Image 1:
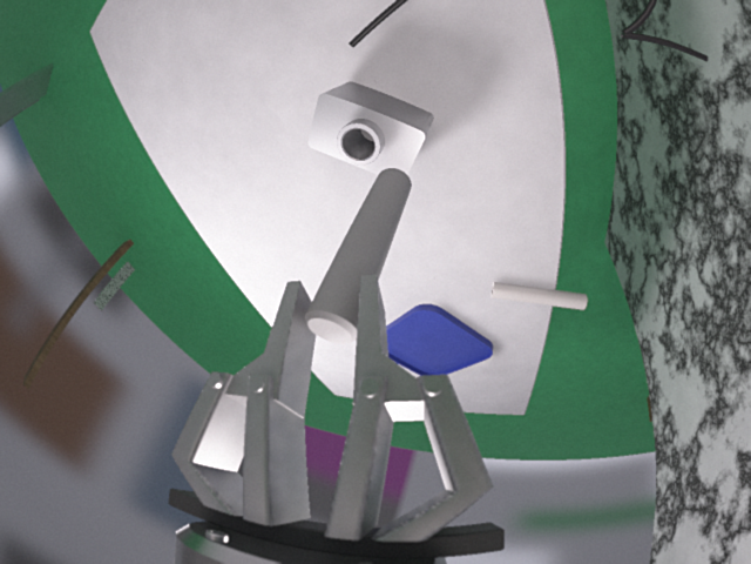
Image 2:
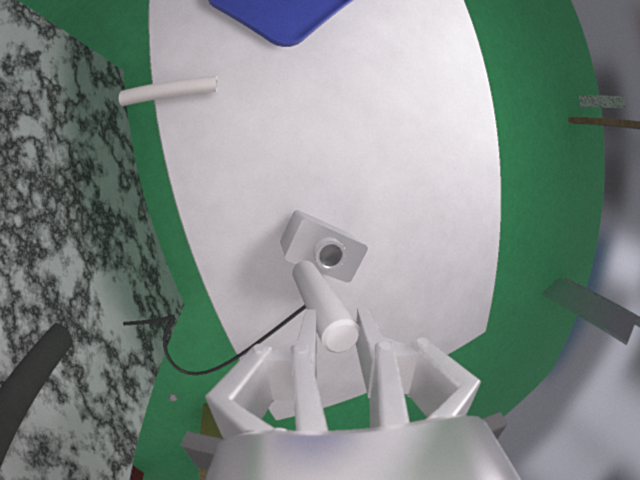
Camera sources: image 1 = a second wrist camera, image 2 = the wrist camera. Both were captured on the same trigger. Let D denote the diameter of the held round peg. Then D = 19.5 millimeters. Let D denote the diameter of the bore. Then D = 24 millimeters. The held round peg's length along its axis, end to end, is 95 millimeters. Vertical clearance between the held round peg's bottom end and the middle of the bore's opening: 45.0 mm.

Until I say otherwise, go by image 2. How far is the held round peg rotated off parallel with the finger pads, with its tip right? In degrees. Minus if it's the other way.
-14
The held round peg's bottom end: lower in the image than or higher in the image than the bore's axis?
Higher
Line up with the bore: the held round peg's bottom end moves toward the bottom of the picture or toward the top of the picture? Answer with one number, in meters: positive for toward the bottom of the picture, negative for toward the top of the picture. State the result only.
0.0063
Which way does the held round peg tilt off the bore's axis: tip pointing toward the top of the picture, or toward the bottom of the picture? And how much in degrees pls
3° down
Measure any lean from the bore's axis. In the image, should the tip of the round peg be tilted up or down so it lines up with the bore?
up
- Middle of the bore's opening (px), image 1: (357, 144)
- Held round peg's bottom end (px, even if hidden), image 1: (394, 181)
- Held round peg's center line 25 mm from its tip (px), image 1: (383, 207)
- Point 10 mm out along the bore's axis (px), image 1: (353, 149)
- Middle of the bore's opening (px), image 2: (331, 256)
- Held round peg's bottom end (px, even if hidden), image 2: (303, 271)
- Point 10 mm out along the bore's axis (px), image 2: (333, 259)
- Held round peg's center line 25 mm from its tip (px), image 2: (310, 283)
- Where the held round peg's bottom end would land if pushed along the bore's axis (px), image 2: (295, 253)
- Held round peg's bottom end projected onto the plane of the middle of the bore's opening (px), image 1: (410, 152)
